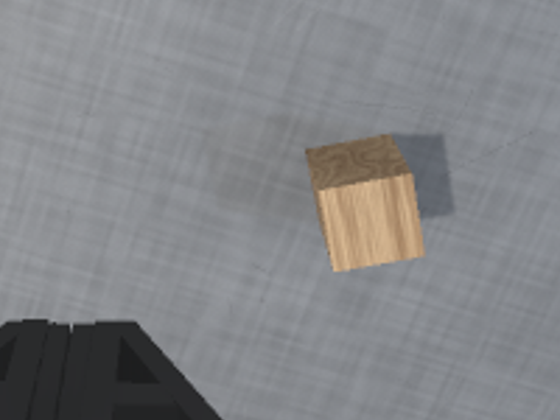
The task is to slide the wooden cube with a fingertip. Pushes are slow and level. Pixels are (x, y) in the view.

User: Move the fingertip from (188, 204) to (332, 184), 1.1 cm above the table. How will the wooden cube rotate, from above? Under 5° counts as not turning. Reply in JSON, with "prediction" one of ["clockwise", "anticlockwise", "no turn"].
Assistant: {"prediction": "clockwise"}
